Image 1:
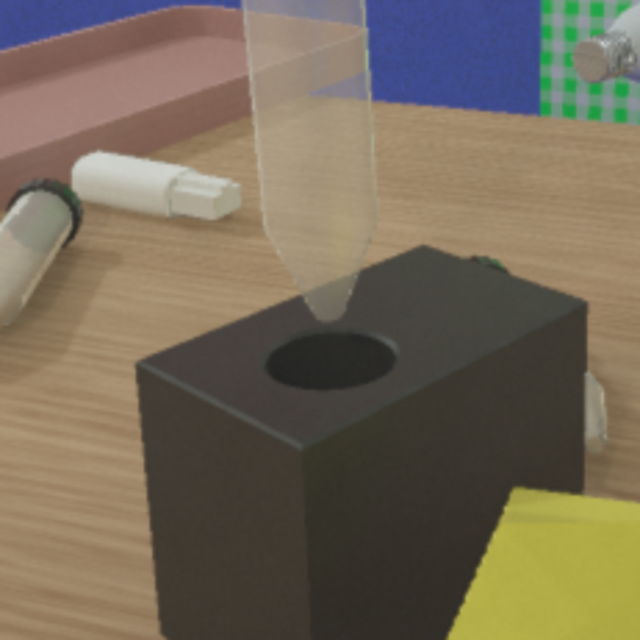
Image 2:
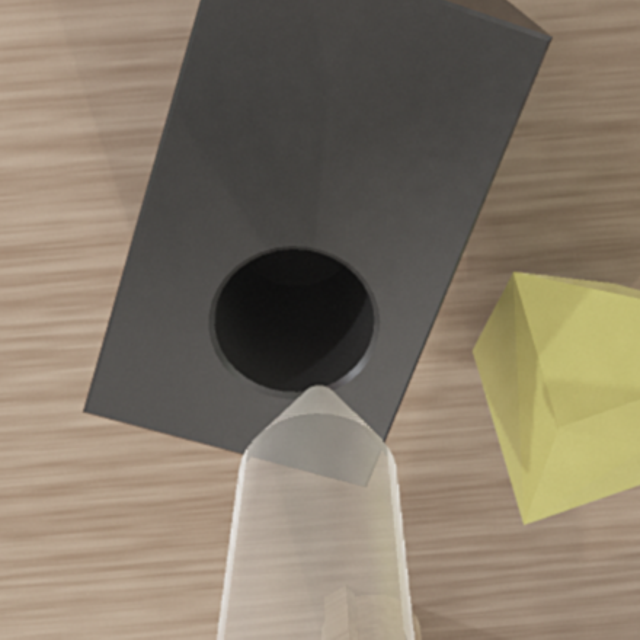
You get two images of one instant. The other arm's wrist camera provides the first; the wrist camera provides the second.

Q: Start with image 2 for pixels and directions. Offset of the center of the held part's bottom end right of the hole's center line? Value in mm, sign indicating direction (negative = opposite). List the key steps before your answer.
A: Tip at (319, 401), hole at (294, 325)
Gap along the axis ≈ 8.9 mm
Pushed straight in, it lands at (318, 360)
Its miss has a component of 23.4 px right
Scale that way ≈ 8.73 px/mm
Offset = 23.4 / 8.73 = 2.7 mm
Answer: +2.7

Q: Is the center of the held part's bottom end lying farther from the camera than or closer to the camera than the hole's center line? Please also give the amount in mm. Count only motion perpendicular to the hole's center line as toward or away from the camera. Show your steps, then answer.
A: Image 2: tip at (319, 401), hole at (294, 325)
Image 1: tip at (329, 315), hole at (331, 357)
Let g be the gap along the axis, d the offset away from image 2's camera, and s the offset to the right in image 2
s ≈ 2.7 mm
In image 2 it looks 8.1 mm out along the axis: 0.46 g + 0.89 d - 0.02 s = 8.1
In image 1 it looks 5.6 mm out along the axis: 0.89 g - 0.38 d - 0.23 s = 5.6
Solving: g = 8.9 mm, d = 4.5 mm
Answer: farther, 4.5 mm

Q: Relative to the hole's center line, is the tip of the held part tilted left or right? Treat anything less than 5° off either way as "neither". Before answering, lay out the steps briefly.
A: Tip at (319, 401)
30 mm back along its center line: (316, 611)
If it were straight, that would be at (324, 602)
The difference has a component of 8.3 px left
At about 12.63 px/mm, that's 8.3 / 12.63 = 0.7 mm
Its rear end leans asin(0.7 / 30) = 1° that way, so its tip points right
Answer: neither

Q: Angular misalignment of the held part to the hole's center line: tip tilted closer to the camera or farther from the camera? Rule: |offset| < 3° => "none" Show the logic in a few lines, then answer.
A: If it were straight, the held part would be seen about 31° from end-on
It's seen about 33° from end-on
Its rear end leans 33 - 31 = 2° farther from the camera, so its tip points closer to the camera
Answer: none
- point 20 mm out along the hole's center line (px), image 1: (325, 223)
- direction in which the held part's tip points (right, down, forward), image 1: [0.04, 0.94, 0.33]
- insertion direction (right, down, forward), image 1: [0.00, 0.95, 0.31]
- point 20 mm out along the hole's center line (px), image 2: (292, 421)
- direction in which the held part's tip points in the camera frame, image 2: [-0.01, -0.39, 0.92]
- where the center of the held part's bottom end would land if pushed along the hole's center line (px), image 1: (331, 374)
